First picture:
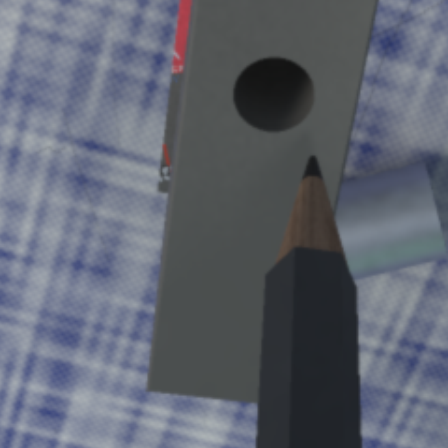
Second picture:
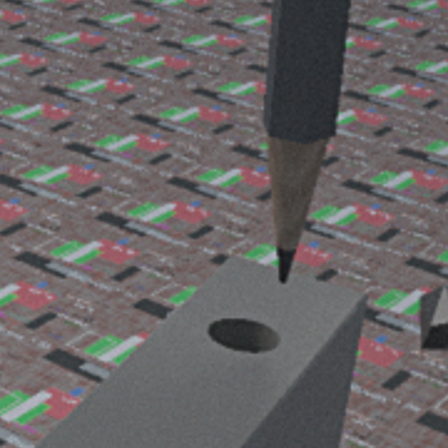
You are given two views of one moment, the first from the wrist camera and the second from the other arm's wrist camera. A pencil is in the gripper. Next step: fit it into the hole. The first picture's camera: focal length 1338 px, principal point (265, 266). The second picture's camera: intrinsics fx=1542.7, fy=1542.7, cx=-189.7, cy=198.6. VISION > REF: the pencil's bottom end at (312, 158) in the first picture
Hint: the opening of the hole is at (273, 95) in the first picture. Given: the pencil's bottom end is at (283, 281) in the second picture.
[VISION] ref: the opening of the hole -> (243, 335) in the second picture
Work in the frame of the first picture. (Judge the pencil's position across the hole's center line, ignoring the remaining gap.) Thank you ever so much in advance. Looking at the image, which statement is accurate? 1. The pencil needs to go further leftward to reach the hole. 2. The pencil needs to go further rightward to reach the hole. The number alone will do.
1
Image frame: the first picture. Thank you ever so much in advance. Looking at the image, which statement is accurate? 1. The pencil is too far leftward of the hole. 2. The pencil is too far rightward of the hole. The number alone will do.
2
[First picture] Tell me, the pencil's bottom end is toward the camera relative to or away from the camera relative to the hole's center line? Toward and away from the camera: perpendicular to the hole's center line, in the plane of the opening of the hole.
Away
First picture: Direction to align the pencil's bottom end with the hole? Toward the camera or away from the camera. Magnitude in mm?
Toward, 3.2 mm
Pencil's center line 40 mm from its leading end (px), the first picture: (309, 401)
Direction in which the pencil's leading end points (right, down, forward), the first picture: [0.04, -0.61, 0.79]
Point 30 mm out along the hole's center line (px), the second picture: (275, 133)
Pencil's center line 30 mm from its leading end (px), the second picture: (304, 73)
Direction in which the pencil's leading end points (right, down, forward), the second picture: [0.06, 0.88, 0.47]
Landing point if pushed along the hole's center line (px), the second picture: (271, 352)
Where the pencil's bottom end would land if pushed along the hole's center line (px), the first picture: (309, 117)
